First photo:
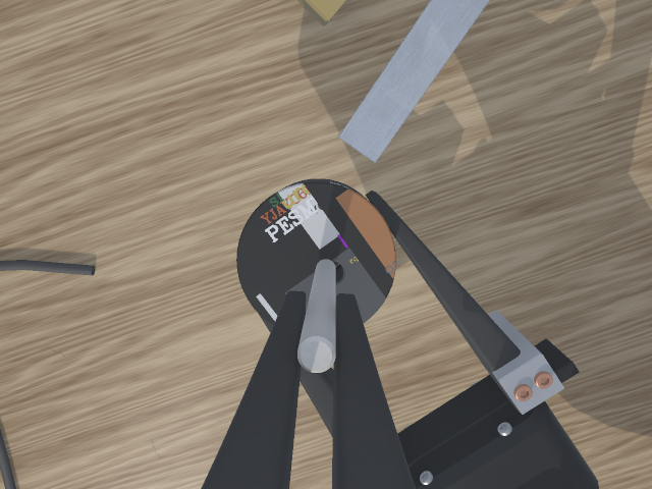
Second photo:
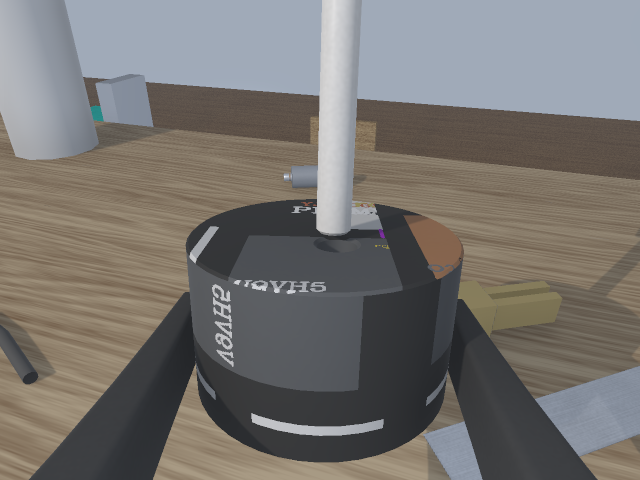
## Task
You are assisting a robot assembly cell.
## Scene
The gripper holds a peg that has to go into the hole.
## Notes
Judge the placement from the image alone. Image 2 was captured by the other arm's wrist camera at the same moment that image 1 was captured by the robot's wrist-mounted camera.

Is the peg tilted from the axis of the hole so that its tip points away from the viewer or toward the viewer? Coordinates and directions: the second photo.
toward
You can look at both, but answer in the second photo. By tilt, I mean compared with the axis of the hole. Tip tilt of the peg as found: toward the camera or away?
As found, the tip is tilted 2° toward the camera.
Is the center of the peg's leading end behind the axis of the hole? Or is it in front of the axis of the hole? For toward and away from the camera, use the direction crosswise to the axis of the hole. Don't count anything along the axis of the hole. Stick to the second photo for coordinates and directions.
behind
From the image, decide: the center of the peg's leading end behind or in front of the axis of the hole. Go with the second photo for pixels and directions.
behind
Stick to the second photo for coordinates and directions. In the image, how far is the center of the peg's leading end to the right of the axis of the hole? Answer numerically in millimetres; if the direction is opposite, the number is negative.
-1
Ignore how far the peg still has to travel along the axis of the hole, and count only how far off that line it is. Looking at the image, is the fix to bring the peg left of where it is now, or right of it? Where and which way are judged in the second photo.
The fix is to bring it right.
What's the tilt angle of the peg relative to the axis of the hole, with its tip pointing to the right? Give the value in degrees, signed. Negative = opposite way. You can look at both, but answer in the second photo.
0
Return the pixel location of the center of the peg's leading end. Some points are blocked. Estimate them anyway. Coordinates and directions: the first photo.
(325, 268)
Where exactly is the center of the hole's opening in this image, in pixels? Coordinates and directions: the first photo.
(332, 272)
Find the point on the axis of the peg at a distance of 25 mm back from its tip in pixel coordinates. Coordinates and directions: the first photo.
(323, 287)
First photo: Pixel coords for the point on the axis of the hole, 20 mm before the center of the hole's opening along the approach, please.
(332, 290)
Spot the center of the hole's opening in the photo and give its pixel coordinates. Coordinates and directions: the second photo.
(337, 243)
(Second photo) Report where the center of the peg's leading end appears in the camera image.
(333, 231)
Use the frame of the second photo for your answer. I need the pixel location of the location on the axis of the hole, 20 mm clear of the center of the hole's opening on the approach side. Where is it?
(341, 123)
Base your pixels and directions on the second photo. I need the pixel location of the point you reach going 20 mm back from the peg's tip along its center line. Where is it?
(337, 112)
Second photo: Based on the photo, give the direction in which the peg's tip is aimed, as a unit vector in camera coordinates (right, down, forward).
[-0.03, 0.95, 0.31]
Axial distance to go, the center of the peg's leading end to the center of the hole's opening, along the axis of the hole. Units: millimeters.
1 mm
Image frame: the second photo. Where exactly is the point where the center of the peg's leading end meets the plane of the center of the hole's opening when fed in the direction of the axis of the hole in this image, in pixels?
(333, 238)
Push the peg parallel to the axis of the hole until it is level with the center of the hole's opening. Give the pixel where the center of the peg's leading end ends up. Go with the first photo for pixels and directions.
(325, 267)
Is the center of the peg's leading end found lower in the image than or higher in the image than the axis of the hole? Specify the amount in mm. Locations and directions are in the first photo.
2 mm higher
